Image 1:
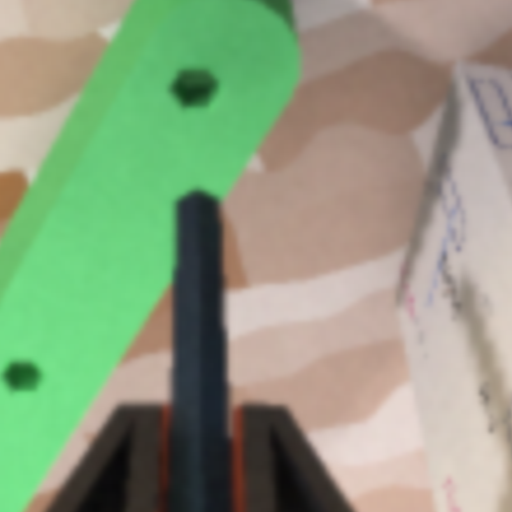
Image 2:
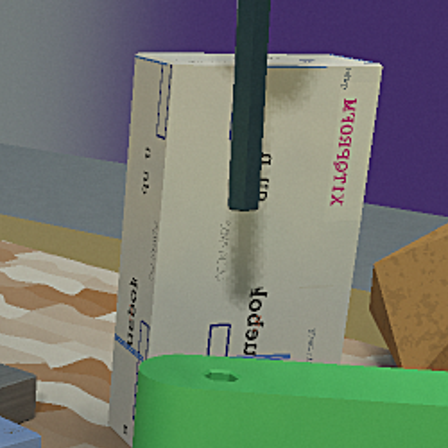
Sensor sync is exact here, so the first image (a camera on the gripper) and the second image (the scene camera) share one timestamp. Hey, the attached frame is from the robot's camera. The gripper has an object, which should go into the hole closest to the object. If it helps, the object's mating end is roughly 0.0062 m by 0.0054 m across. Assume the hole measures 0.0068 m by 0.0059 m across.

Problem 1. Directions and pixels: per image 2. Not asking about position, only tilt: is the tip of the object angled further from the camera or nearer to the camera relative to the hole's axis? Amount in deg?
1 degree further
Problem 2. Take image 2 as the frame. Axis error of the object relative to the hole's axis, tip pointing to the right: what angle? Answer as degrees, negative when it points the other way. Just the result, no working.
3
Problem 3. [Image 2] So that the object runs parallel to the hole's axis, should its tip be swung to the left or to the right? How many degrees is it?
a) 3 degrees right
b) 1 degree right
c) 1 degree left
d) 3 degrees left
d
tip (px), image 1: x=198, y=209
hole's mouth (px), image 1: x=196, y=90
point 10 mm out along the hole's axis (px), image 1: x=195, y=121
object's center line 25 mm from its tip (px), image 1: x=199, y=320
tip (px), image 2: x=243, y=208
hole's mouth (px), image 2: x=221, y=375
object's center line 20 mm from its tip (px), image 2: x=249, y=94
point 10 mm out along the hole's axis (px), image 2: x=226, y=323
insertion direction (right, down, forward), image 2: [-0.03, 0.93, 0.36]
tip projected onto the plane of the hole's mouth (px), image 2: x=225, y=373
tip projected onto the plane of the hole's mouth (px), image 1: x=200, y=97
